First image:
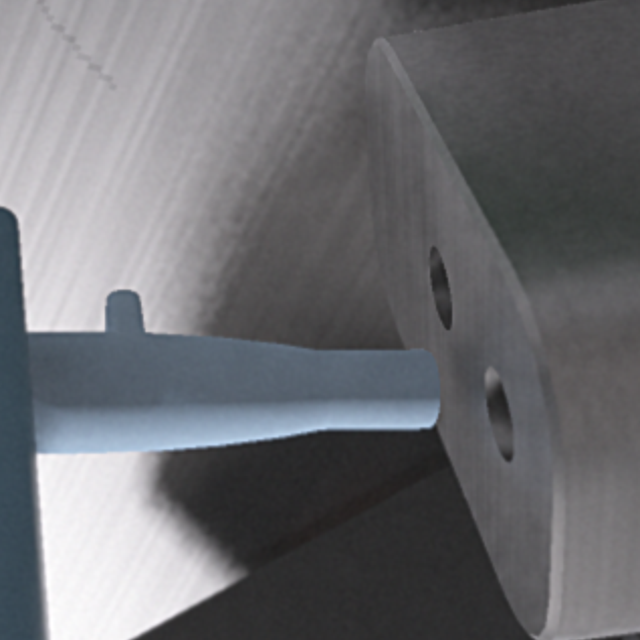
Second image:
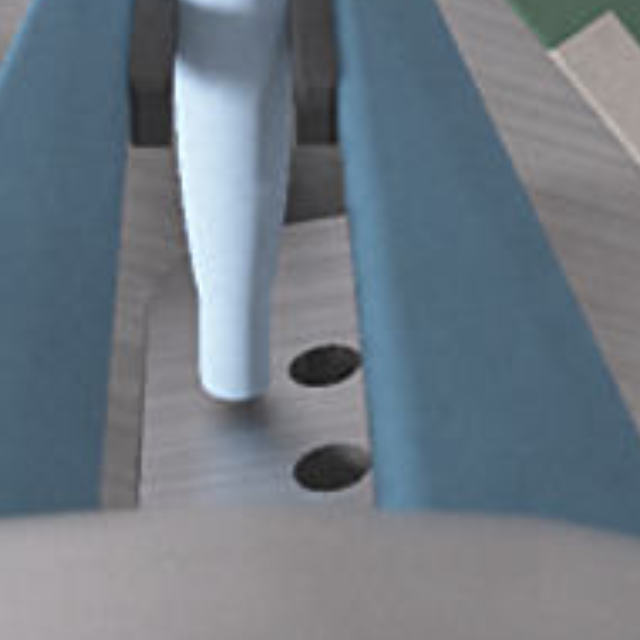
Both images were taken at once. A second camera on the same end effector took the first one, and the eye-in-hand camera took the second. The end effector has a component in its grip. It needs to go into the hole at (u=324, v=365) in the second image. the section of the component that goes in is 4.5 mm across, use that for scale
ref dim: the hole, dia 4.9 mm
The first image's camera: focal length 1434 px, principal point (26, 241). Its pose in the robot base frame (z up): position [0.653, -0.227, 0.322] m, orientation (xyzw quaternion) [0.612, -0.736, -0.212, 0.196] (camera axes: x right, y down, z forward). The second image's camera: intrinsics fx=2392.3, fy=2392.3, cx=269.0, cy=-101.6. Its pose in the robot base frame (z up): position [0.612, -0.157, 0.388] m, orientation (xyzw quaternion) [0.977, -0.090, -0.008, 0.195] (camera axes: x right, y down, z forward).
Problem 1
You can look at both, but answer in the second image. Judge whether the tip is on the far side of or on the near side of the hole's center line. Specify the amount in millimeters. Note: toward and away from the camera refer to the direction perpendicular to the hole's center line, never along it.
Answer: near side, 1.4 mm

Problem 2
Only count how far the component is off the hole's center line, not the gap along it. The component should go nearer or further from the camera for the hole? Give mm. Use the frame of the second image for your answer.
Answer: Further, 1.4 mm.

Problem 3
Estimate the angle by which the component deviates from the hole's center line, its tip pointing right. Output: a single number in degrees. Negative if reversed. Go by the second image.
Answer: -10.2

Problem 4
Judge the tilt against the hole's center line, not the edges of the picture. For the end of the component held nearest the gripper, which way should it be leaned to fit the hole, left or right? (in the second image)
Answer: left

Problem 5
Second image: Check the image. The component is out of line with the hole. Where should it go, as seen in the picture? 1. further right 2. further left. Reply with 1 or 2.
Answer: 1

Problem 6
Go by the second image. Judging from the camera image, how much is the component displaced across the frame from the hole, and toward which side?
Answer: 5.8 mm toward the left
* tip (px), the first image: (429, 388)
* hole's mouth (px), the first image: (440, 288)
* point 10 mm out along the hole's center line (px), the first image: (265, 315)
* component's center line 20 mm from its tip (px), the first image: (84, 392)
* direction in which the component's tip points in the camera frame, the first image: [1.00, -0.01, 0.02]
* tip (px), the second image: (236, 380)
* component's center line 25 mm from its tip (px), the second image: (233, 26)
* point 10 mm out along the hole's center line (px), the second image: (297, 234)
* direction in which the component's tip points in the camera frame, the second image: [0.00, 0.93, 0.37]
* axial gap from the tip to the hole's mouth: 1.3 mm
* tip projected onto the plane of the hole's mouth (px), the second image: (240, 396)
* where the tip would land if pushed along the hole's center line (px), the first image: (451, 385)

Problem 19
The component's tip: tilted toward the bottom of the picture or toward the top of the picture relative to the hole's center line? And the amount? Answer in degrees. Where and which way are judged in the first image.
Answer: down, 8.2°
